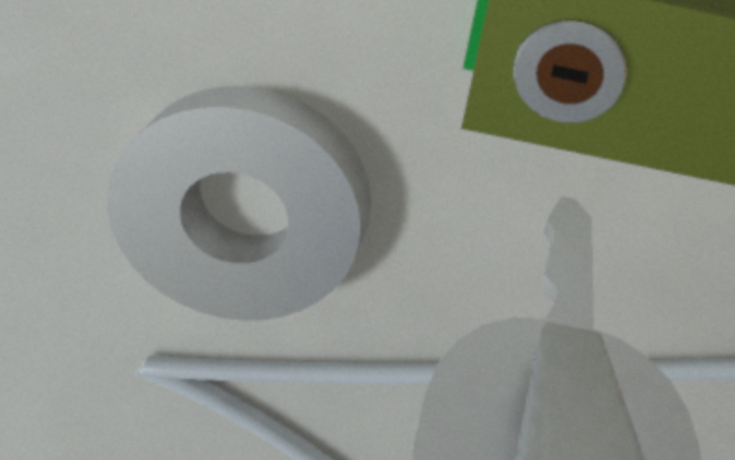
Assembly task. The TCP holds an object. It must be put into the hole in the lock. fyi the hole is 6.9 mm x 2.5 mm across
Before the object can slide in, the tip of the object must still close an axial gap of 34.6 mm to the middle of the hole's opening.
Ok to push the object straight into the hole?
Yes. It's lined up and straight, so slide it straight in.
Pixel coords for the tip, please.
(566, 204)
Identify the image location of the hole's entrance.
(570, 74)
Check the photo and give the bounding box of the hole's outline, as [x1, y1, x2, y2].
[550, 64, 589, 84]
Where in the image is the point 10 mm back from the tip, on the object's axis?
(564, 260)
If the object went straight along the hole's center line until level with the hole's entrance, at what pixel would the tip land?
(570, 73)
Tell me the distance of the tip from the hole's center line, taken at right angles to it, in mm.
0
